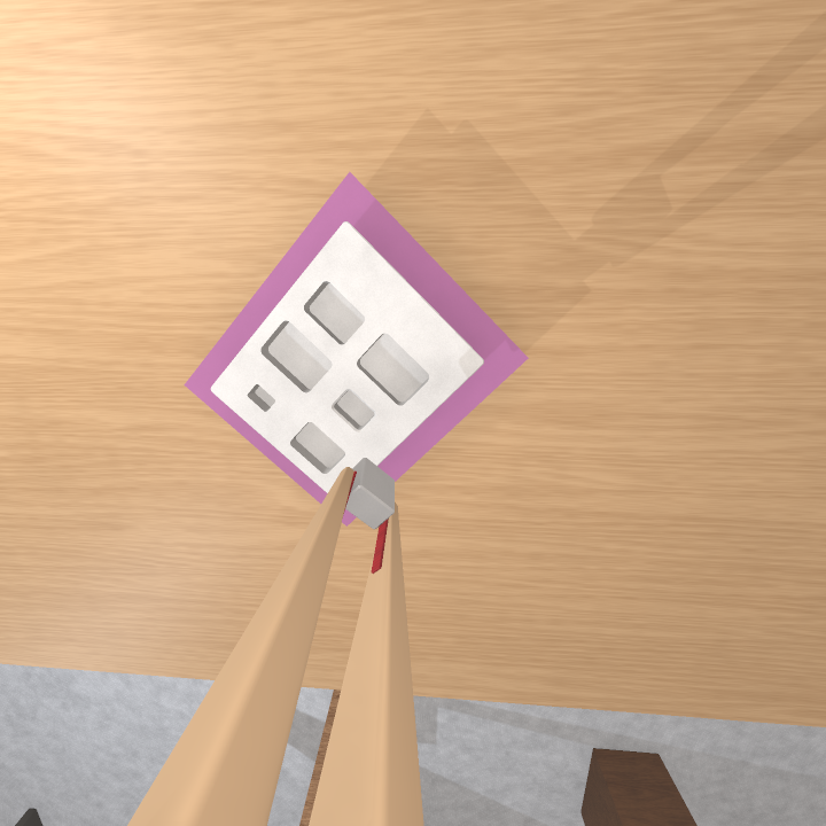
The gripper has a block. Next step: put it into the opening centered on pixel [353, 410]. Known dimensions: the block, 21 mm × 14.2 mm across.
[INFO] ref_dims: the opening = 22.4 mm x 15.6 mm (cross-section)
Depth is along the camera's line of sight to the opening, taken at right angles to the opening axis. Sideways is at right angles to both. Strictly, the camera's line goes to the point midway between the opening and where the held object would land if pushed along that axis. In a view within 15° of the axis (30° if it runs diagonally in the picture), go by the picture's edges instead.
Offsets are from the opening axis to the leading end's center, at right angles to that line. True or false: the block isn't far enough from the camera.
False
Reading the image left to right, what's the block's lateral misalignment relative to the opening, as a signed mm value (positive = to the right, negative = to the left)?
+26.1 mm
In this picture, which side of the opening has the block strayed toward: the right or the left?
It has strayed toward the right.
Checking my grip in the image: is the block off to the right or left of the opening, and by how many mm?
Right, 26.1 mm
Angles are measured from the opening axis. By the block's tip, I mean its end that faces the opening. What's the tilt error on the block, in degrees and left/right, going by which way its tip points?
7° left
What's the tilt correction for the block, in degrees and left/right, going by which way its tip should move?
7° right
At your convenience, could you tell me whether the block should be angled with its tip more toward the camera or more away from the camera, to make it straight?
Away
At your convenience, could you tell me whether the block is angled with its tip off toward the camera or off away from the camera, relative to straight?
Toward
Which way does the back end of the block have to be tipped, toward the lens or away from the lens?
Toward the lens
